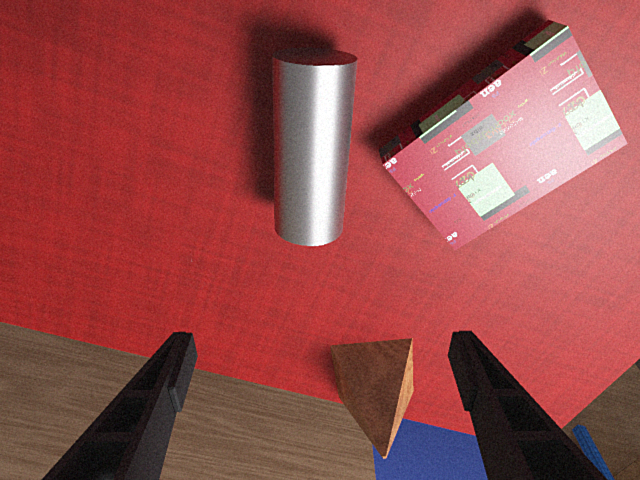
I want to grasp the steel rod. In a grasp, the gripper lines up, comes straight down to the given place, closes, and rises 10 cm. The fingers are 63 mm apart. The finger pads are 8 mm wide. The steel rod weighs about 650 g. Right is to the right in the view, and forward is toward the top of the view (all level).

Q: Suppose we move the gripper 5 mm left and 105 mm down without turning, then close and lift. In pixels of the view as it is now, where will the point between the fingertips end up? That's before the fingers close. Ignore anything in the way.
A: (310, 166)

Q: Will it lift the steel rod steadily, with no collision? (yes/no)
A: no

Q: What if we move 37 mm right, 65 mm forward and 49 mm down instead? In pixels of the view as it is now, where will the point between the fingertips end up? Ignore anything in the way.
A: (464, 23)

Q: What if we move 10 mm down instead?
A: (322, 315)

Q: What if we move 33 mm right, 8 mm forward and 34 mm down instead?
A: (430, 239)

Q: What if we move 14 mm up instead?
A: (322, 388)
